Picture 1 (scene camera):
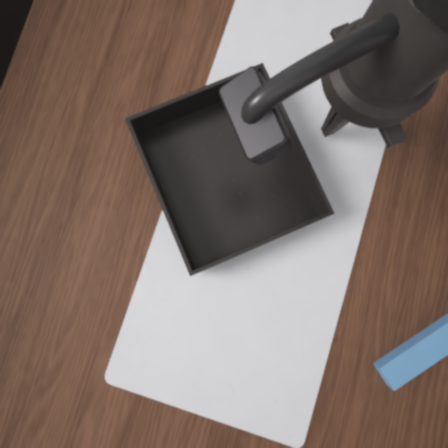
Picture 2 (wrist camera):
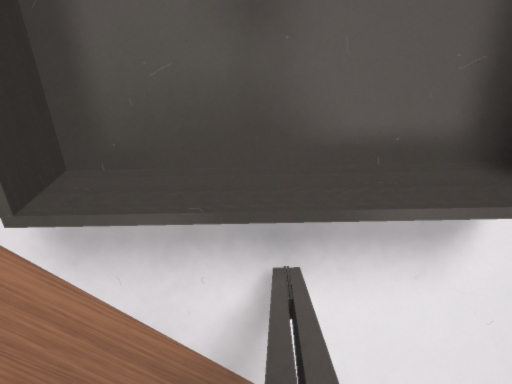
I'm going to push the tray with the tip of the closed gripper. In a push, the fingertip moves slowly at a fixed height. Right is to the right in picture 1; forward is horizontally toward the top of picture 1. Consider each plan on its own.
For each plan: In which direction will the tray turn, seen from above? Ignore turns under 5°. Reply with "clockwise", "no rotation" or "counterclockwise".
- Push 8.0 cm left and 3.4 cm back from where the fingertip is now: no rotation
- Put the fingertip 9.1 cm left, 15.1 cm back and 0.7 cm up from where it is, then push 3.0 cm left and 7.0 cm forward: clockwise
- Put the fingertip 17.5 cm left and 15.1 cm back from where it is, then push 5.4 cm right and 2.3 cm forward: counterclockwise
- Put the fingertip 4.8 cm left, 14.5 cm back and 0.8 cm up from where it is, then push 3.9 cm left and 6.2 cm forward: no rotation
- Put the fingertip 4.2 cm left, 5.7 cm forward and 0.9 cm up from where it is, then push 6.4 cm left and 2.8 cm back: counterclockwise
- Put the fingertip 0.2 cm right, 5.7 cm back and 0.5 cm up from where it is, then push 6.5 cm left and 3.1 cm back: clockwise
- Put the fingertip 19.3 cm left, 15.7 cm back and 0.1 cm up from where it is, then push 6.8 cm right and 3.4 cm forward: counterclockwise
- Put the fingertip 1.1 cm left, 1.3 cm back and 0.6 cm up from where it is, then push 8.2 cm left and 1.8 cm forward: counterclockwise
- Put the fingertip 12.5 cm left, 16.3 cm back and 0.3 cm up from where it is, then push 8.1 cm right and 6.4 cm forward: counterclockwise
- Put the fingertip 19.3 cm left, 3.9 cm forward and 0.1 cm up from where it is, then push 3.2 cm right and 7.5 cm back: counterclockwise
